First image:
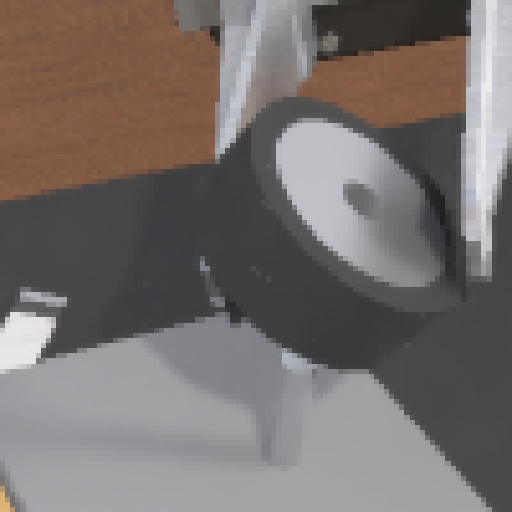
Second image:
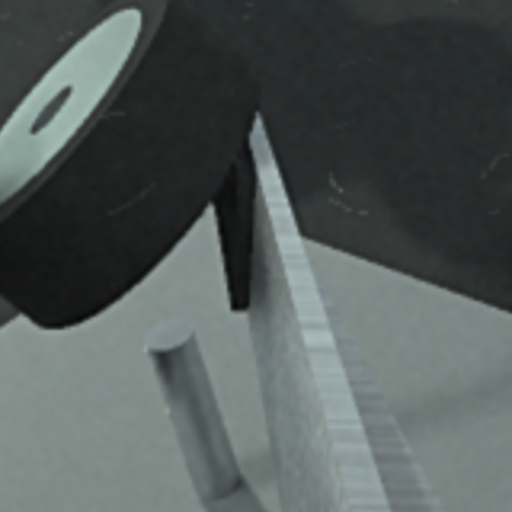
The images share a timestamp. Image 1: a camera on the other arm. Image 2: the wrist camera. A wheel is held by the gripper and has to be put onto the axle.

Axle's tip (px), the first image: x=299, y=359
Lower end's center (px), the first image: x=297, y=265
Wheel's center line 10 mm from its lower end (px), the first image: x=334, y=229
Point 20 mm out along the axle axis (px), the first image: x=315, y=272
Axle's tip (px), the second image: x=168, y=334
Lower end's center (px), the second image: x=146, y=191
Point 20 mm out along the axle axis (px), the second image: x=126, y=210
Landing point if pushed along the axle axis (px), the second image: x=190, y=325
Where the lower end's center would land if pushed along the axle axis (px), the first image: x=281, y=359
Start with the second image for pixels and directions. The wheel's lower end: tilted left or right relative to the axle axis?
Right
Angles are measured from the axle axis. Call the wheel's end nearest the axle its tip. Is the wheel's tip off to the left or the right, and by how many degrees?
The right, 30°
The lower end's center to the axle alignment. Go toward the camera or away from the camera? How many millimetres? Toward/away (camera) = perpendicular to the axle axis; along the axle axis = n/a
0 mm
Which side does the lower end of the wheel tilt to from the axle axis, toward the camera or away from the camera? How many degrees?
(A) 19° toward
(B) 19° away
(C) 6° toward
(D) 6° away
C
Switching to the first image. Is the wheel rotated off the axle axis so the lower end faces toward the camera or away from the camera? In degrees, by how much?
Away, 2°
